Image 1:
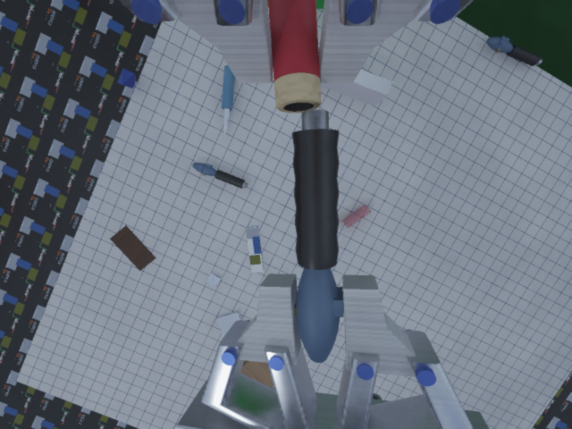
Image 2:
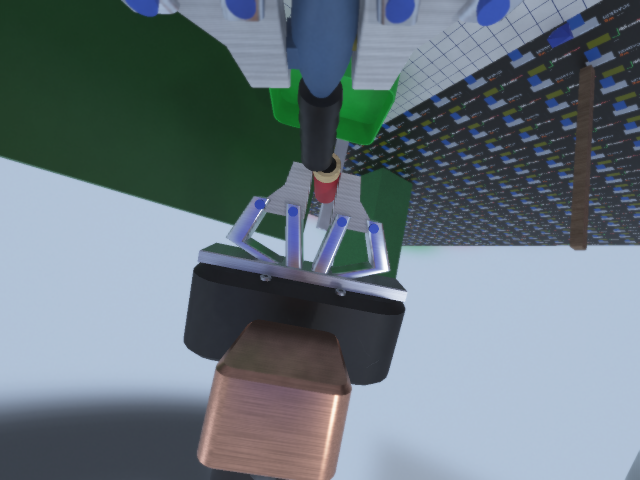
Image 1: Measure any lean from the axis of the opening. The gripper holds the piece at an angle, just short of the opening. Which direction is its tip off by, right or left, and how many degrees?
Right, 2 degrees
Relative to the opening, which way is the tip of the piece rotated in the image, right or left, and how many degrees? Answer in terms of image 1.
Right, 2 degrees
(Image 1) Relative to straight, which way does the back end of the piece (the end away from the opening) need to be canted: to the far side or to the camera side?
Camera side
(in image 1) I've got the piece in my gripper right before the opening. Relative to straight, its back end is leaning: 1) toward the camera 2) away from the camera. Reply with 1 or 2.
2
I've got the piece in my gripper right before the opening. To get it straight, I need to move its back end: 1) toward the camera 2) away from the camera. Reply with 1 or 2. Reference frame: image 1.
1
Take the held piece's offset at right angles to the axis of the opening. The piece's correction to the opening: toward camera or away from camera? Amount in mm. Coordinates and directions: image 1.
Away from camera, 1.2 mm.
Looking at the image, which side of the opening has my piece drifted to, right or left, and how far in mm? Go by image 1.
Right, 4.3 mm
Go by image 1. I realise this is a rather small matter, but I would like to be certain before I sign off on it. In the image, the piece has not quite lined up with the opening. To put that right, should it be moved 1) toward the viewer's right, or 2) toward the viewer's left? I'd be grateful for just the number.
2
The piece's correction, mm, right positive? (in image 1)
-4.3 mm
